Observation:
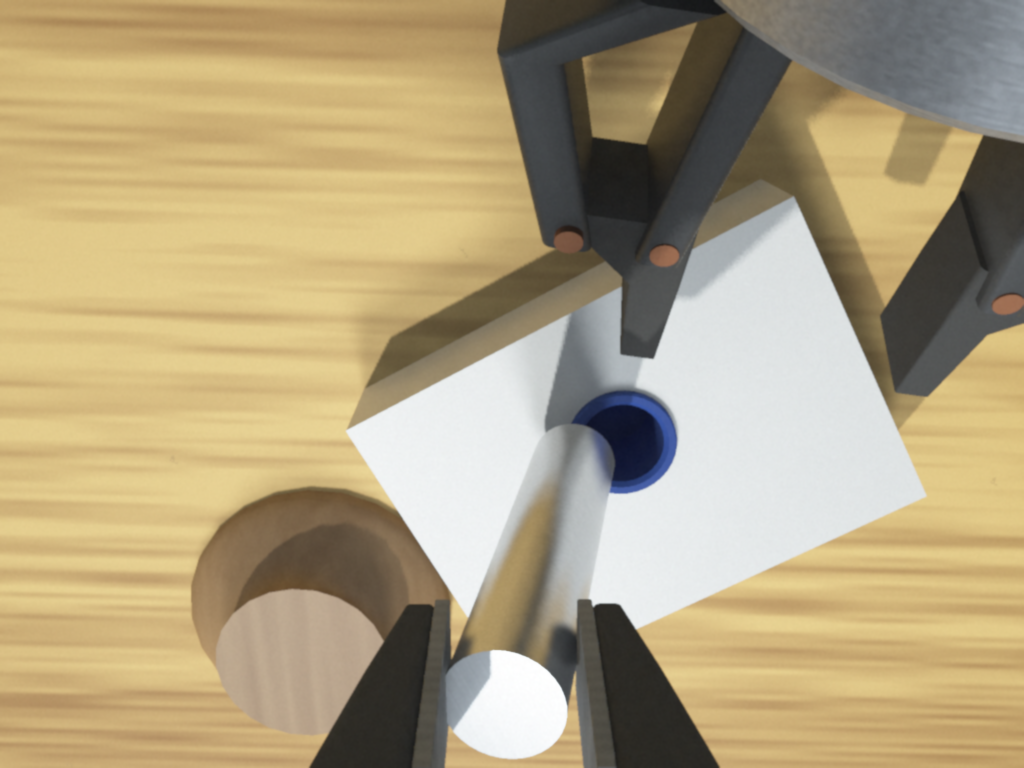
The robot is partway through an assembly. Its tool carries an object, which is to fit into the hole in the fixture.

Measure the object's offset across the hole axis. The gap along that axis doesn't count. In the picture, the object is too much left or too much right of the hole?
Too much left

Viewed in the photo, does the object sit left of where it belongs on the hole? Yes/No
Yes

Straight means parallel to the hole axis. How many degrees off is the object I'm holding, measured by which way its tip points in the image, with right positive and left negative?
10°

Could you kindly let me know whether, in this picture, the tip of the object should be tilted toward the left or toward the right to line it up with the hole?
The tip should be tilted toward the left.
